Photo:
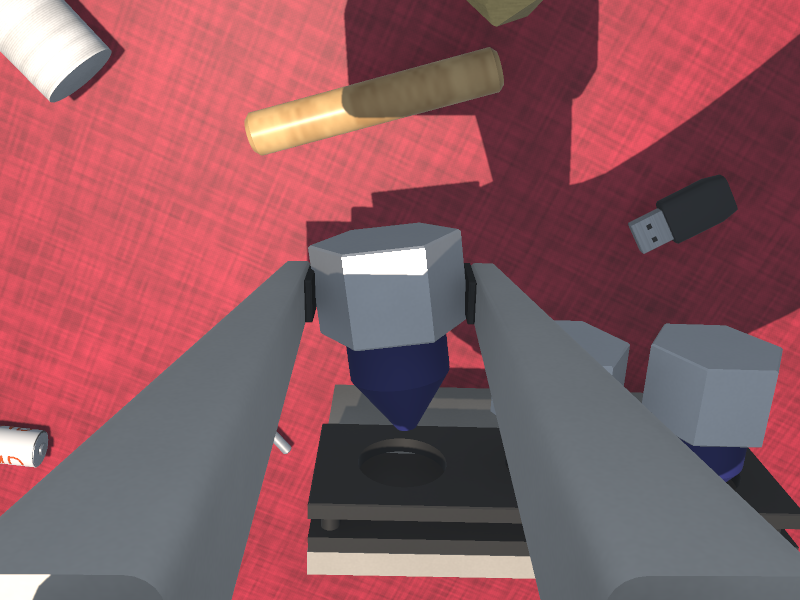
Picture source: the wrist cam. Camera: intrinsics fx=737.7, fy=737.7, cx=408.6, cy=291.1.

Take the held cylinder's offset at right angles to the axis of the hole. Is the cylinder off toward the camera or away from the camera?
toward the camera

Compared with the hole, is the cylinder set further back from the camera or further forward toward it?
Further forward

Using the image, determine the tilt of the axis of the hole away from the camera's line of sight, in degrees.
58°

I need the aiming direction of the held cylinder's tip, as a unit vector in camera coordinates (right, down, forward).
[0.11, 0.96, 0.25]

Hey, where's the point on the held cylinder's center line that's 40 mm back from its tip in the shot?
(388, 275)

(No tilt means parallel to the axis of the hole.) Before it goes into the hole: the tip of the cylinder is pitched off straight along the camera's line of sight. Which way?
Toward the lens

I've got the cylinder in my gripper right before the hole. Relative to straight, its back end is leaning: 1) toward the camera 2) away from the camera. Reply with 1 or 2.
2

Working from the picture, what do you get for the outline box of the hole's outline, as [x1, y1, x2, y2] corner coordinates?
[358, 438, 446, 487]

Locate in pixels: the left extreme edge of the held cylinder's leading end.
(396, 427)

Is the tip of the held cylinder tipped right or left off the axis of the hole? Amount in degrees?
right, 9°

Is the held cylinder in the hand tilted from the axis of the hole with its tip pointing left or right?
right

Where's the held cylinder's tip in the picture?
(406, 426)

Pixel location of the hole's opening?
(402, 461)

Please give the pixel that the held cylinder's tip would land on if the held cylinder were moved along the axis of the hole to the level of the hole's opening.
(403, 498)
